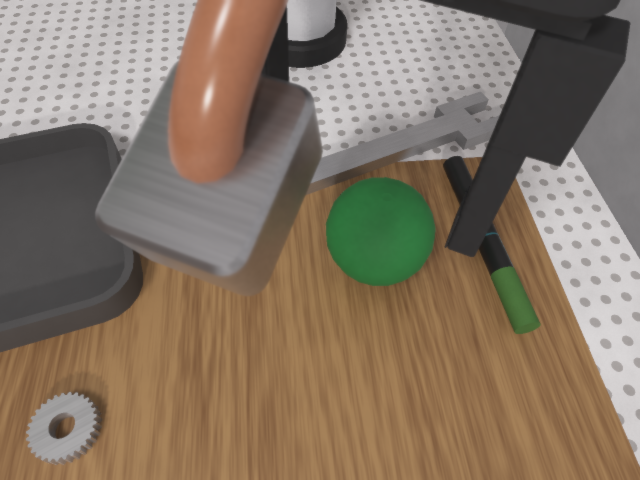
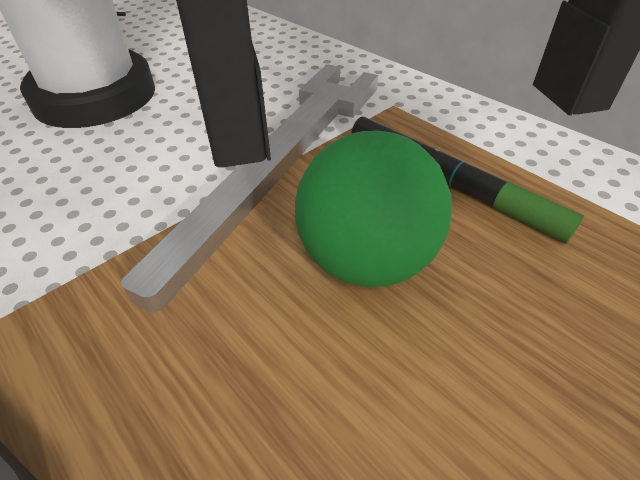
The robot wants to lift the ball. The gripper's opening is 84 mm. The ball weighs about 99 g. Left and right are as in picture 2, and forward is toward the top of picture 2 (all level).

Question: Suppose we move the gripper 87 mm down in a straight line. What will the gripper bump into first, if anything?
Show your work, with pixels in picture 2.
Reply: Path of the gripper's tip: (414, 119) to (385, 300)
Height above the table: 100 mm to 14 mm
Nothing is in the way.
Answer: Nothing
